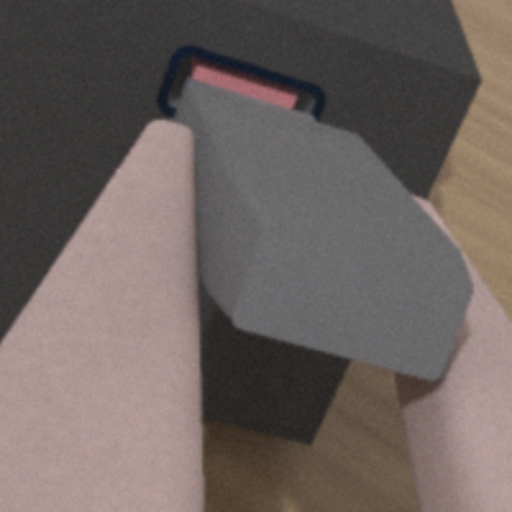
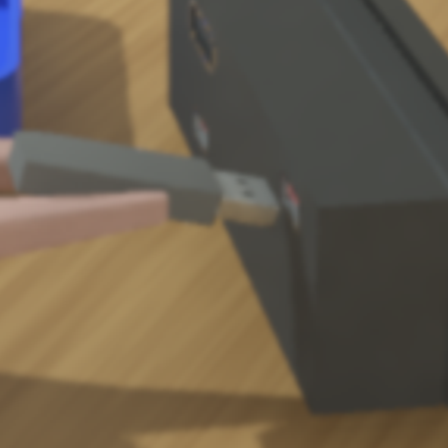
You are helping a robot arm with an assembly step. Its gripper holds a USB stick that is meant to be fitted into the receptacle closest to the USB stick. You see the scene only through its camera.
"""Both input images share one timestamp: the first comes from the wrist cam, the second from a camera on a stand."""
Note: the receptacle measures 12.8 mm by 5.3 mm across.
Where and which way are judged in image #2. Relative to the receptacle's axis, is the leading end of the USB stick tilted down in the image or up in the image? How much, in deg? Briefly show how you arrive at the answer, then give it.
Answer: Leading end at [269, 203]
50 mm back along its center line: [19, 161]
If it were straight, that would be at [11, 220]
The difference has a component of 57.7 px up in the image
At about 5.31 px/mm, that's 57.7 / 5.31 = 10.9 mm
Its tail end leans asin(10.9 / 50) = 13° that way, so its leading end points down in the image
=> 13° down
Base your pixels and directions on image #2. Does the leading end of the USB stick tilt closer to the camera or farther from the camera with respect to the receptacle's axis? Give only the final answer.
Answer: Farther
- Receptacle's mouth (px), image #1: [241, 100]
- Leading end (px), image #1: [243, 120]
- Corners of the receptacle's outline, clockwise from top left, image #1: [184, 53], [317, 96], [297, 145], [165, 104]
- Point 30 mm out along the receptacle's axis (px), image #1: [255, 272]
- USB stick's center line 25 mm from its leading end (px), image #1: [287, 192]
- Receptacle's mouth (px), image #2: [290, 201]
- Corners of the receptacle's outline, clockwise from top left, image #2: [282, 174], [298, 204], [297, 229], [281, 198]
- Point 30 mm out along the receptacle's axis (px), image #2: [136, 211]
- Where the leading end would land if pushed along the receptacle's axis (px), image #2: [290, 201]
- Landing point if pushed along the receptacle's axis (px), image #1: [241, 100]
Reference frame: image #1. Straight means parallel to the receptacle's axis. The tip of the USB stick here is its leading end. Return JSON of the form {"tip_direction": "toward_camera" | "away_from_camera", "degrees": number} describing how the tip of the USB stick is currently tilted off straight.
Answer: {"tip_direction": "away_from_camera", "degrees": 13}
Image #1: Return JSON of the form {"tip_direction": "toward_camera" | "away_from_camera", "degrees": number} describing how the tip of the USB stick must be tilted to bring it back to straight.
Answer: {"tip_direction": "toward_camera", "degrees": 13}
